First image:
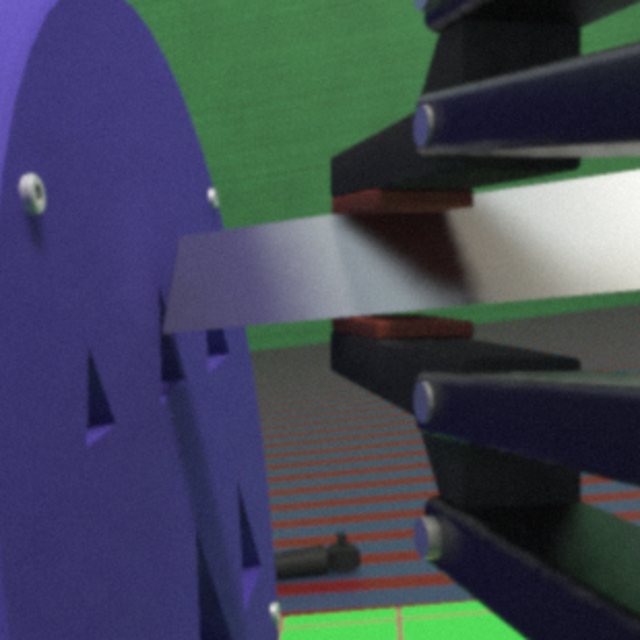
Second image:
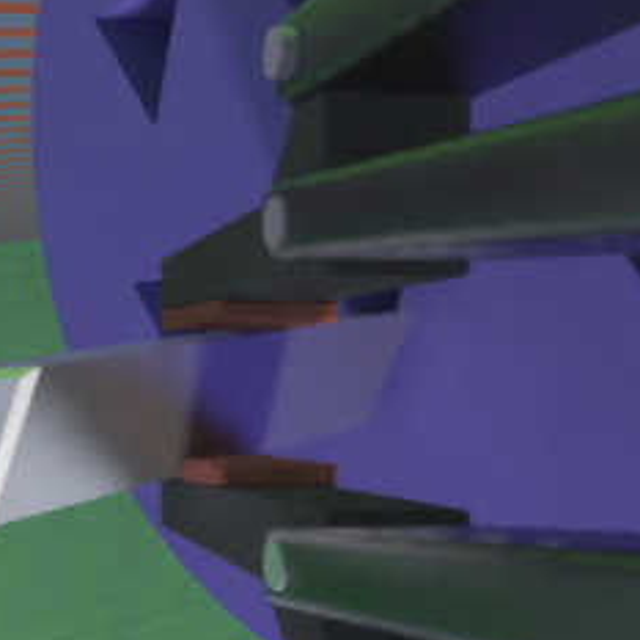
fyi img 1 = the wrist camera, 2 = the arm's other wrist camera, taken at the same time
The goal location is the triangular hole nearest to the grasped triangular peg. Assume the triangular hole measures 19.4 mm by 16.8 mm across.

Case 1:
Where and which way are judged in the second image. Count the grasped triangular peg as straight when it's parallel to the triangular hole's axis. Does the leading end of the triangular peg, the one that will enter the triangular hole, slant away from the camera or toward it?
away
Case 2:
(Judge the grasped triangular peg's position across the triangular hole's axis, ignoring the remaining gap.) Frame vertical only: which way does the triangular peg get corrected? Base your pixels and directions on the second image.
Toward the top
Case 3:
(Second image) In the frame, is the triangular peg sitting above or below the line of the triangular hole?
Below
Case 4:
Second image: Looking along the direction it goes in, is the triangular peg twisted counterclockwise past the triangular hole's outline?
No.
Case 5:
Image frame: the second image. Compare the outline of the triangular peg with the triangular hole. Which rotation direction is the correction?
Counterclockwise
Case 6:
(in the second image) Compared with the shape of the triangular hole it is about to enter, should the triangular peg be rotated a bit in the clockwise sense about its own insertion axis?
No
